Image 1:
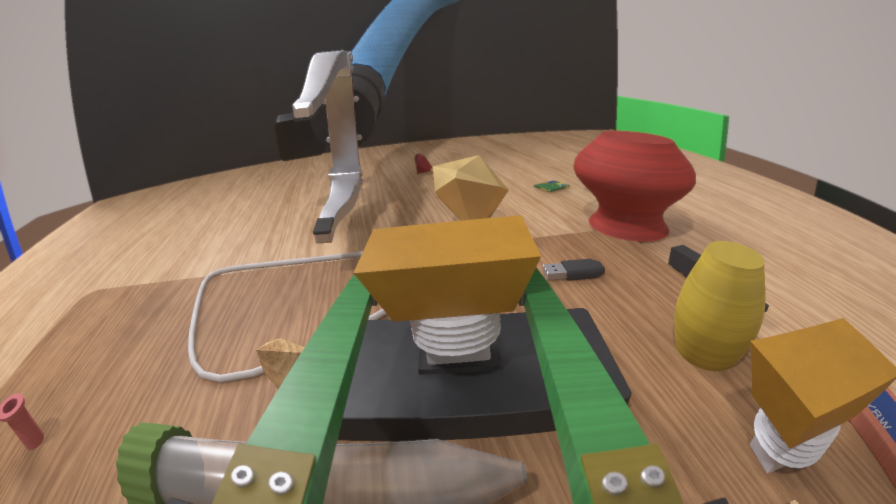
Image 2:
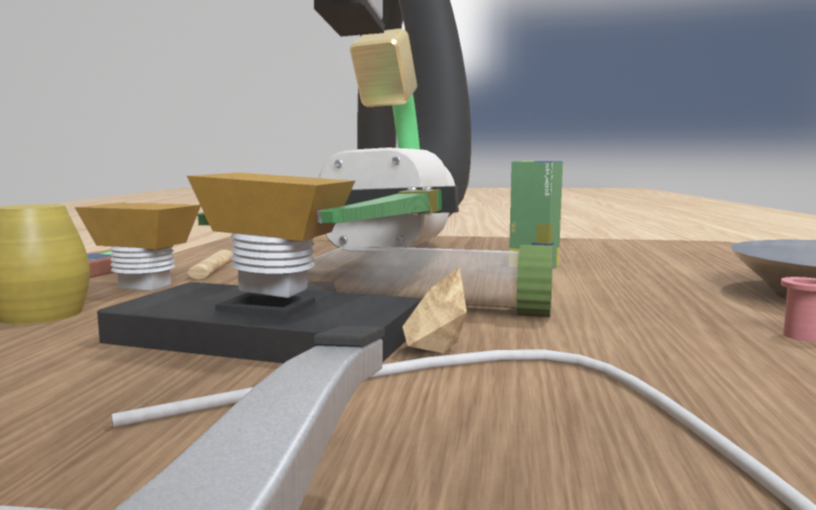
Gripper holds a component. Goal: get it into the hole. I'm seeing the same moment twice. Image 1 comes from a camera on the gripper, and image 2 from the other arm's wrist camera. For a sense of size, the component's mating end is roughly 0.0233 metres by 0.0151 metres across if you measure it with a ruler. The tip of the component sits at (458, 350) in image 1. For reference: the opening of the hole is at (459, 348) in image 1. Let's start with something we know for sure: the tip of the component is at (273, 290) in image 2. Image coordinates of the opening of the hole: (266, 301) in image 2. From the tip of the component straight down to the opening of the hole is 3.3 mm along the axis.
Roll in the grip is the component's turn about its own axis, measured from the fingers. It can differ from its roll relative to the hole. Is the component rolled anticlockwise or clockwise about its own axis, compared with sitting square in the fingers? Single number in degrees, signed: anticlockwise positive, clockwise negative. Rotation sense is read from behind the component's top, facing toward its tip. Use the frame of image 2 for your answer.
0

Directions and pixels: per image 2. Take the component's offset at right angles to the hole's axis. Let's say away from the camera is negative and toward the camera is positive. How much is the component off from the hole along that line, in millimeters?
-5 mm

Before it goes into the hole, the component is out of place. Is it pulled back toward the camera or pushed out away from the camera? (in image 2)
Pushed out

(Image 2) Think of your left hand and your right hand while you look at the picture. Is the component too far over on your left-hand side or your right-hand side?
It's too far over on the right-hand side.

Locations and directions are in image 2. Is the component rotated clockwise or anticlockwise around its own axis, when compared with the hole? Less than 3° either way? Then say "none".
none

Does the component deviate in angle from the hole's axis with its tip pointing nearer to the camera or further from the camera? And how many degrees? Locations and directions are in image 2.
Further, 2°
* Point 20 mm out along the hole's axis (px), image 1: (457, 306)
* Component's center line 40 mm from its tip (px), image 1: (448, 257)
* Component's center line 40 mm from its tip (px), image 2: (273, 193)
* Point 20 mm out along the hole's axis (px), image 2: (264, 252)
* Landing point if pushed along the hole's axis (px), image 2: (273, 298)
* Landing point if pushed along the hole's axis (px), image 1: (459, 356)
